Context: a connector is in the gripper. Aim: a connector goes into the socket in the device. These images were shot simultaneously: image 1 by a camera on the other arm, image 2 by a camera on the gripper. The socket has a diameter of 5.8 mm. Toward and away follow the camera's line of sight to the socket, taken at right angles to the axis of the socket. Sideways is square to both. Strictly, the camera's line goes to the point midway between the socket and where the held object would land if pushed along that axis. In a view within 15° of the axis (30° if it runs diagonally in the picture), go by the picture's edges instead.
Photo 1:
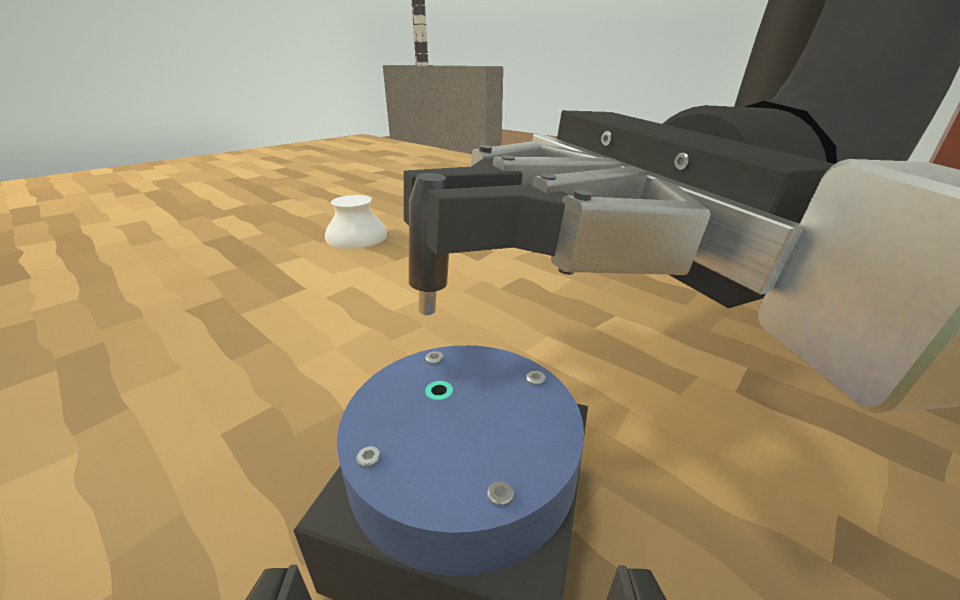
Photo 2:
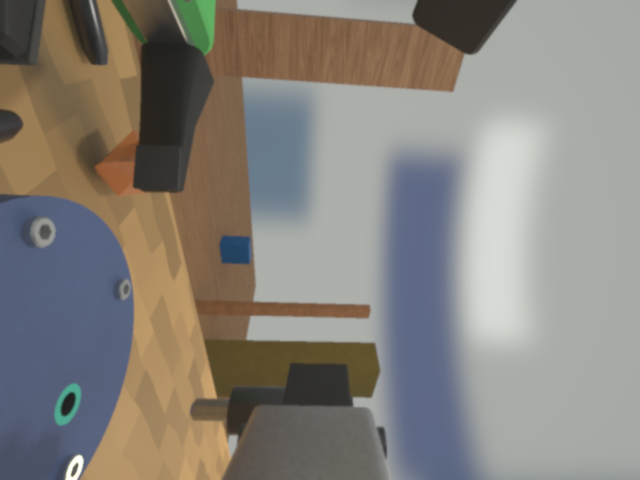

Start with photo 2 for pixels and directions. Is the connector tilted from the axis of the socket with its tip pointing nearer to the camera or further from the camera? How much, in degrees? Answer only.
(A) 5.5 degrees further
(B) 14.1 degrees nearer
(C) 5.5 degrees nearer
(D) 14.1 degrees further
A
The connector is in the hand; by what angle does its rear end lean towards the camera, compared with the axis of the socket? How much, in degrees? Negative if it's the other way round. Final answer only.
+5.5
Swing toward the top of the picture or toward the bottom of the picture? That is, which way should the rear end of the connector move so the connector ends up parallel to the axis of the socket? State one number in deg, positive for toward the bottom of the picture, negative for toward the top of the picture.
-0.7
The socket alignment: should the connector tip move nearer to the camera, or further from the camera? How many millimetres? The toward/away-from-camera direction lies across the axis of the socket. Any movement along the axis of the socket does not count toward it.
3.0 mm nearer
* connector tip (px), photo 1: (426, 312)
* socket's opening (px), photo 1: (439, 390)
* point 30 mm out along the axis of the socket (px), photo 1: (434, 318)
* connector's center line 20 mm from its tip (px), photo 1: (428, 255)
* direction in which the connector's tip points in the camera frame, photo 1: [-0.09, 0.85, 0.51]
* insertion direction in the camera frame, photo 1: [0.00, 0.87, 0.50]
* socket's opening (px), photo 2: (68, 404)
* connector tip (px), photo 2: (193, 409)
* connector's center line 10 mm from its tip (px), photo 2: (229, 409)
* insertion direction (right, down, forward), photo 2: [-1.00, -0.04, -0.07]
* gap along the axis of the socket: 31.0 mm
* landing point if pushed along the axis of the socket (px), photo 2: (73, 408)
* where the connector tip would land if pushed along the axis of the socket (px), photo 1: (432, 386)
